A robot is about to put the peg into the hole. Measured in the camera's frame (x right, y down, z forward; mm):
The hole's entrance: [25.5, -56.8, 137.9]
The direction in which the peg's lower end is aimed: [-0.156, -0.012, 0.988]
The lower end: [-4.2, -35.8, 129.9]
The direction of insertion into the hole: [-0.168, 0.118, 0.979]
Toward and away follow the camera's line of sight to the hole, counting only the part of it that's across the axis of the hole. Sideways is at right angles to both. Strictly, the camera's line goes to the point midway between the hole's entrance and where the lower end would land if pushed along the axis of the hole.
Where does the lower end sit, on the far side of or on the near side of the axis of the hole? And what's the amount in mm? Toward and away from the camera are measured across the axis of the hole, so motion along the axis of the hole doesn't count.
33.2 mm to the near side

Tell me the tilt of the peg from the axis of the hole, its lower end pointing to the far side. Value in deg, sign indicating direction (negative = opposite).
7

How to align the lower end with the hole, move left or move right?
Right
